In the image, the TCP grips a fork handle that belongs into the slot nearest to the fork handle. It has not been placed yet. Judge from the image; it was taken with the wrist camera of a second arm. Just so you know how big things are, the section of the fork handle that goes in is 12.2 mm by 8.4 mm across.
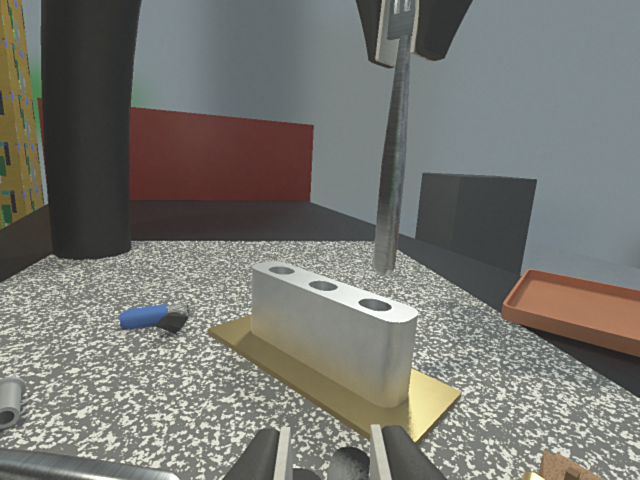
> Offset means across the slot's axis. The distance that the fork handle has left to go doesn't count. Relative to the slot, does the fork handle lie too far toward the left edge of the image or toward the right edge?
It lies too far toward the right edge.
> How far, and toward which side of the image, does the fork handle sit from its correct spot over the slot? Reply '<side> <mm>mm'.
right 3mm
